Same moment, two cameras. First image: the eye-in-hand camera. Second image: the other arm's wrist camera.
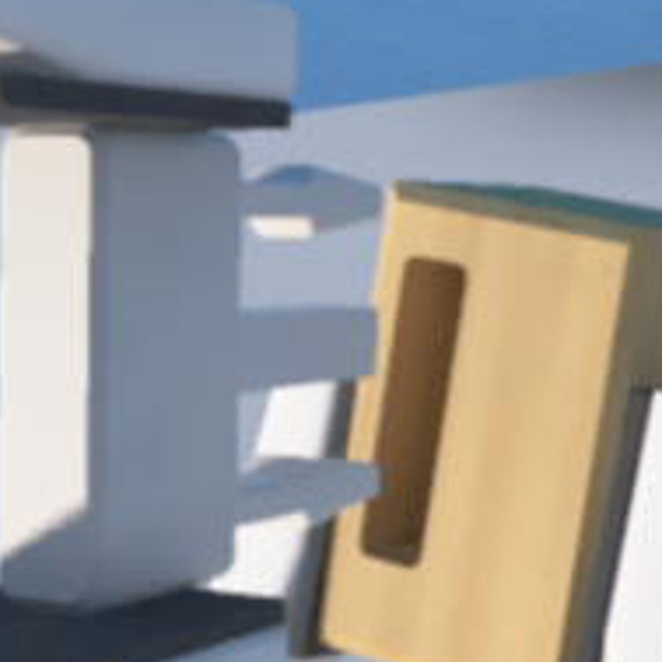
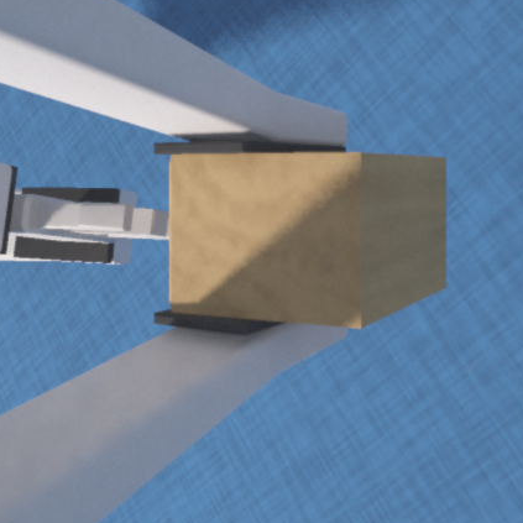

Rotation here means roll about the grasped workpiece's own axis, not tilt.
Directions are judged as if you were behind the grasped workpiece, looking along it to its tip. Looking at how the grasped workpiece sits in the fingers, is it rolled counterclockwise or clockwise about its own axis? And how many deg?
0°
